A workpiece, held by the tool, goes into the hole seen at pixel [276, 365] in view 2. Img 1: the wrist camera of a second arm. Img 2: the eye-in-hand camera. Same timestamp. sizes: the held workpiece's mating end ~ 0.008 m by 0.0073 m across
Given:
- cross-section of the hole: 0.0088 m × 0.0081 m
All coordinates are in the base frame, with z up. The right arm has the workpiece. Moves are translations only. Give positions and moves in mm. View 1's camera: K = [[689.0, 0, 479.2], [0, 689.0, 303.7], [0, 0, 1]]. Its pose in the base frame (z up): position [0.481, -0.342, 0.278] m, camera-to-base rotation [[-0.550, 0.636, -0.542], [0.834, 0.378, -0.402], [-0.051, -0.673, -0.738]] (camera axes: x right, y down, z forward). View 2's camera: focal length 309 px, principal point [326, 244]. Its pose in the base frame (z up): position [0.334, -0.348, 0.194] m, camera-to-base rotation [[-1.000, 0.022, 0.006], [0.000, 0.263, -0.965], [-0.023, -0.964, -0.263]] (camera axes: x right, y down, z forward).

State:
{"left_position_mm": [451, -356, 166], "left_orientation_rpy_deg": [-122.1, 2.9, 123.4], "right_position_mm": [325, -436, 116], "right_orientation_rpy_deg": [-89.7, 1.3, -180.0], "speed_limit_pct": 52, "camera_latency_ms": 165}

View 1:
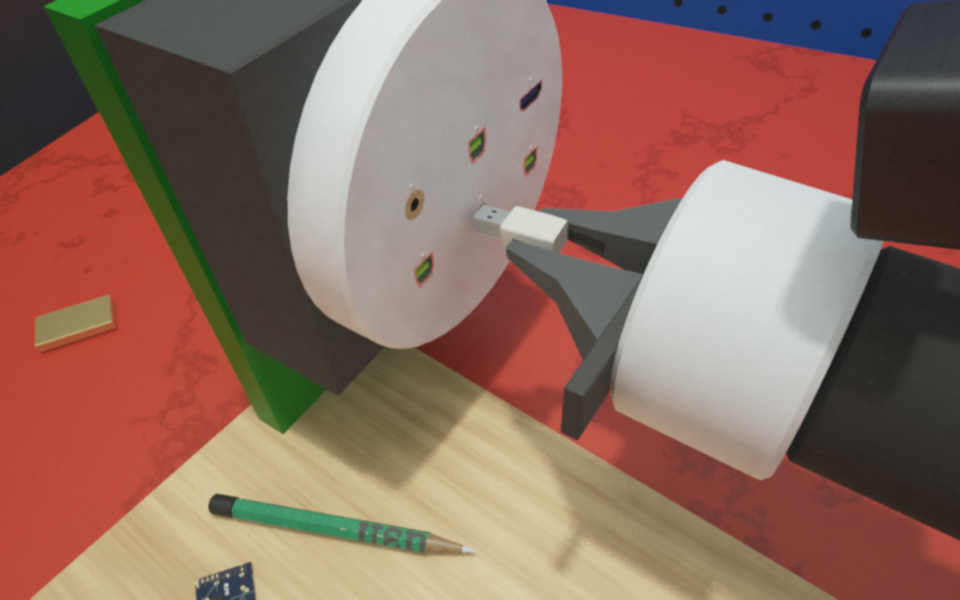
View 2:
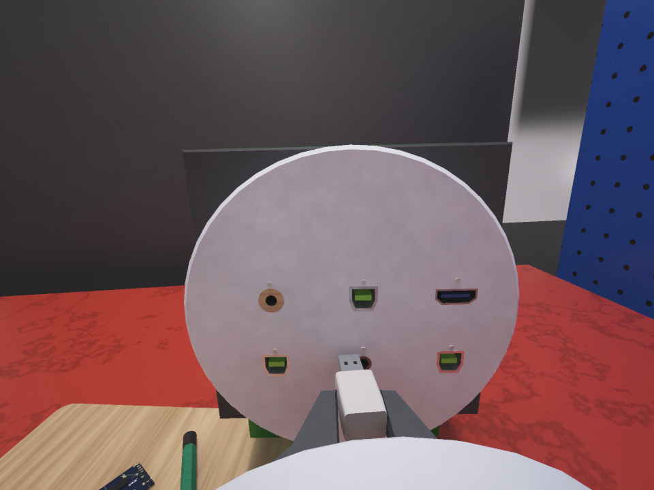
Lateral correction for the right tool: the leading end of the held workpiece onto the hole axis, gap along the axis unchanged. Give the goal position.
[354, -436, 113]
